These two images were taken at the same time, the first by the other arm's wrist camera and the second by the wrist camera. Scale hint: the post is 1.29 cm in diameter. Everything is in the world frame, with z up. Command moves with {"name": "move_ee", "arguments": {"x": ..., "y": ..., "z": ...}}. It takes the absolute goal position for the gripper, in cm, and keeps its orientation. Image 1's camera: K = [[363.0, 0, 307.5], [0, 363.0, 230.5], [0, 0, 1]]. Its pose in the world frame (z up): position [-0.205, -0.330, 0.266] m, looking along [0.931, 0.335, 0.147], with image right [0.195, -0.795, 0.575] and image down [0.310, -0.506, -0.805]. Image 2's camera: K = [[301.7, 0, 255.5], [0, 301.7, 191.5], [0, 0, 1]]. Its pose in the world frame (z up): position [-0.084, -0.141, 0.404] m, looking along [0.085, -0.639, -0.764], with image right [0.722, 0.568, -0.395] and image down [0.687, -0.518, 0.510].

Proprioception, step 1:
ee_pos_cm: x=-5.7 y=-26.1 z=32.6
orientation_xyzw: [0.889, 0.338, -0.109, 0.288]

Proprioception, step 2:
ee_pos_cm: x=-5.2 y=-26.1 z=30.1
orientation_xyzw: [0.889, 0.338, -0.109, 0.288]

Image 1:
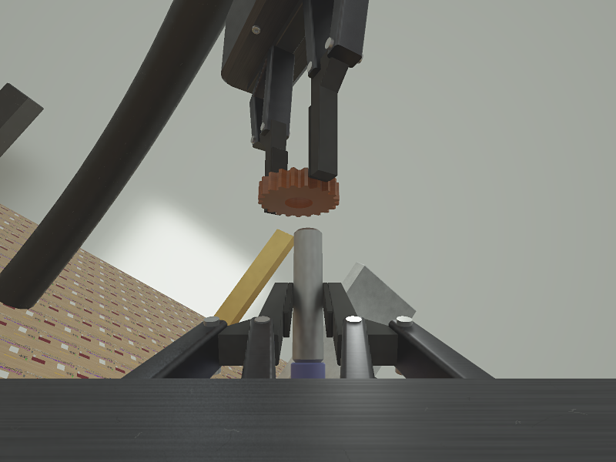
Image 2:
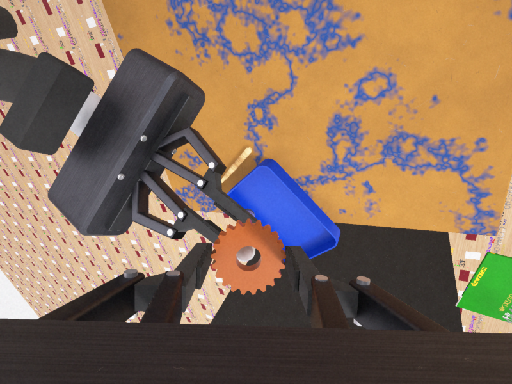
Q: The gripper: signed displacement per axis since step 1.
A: x=0.5 y=0.0 z=-2.5
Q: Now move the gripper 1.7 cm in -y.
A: {"name": "move_ee", "arguments": {"x": -5.2, "y": -27.8, "z": 30.1}}
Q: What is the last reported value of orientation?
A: [0.889, 0.338, -0.109, 0.288]
